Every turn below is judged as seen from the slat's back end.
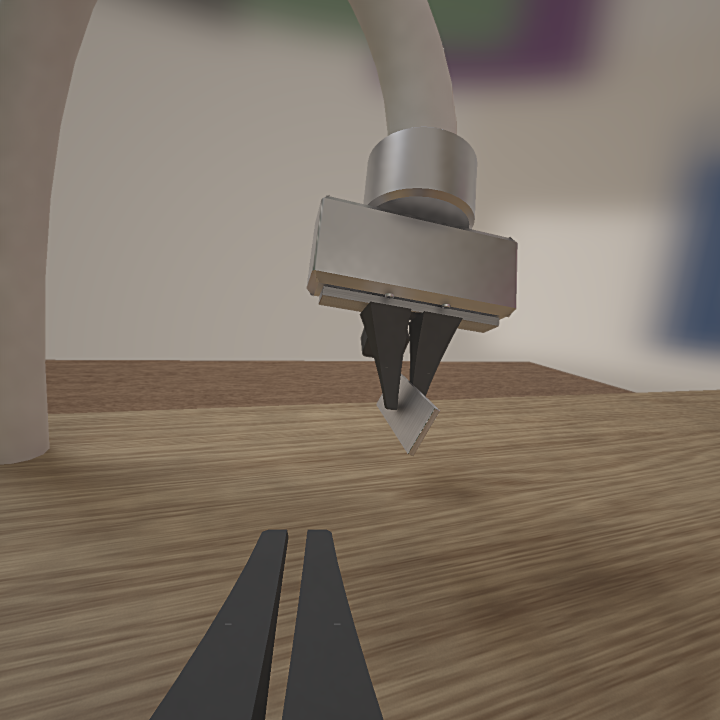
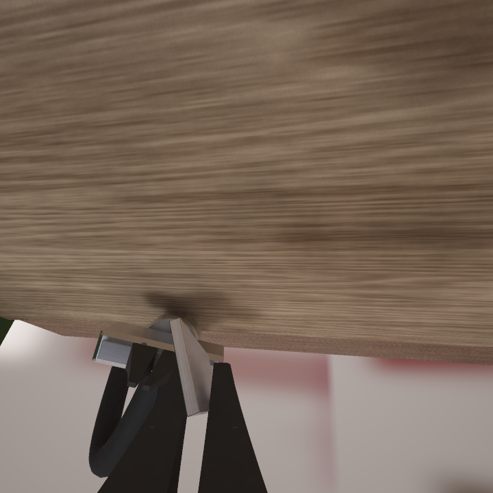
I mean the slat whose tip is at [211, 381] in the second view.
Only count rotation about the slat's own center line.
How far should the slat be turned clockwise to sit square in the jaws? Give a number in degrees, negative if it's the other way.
18
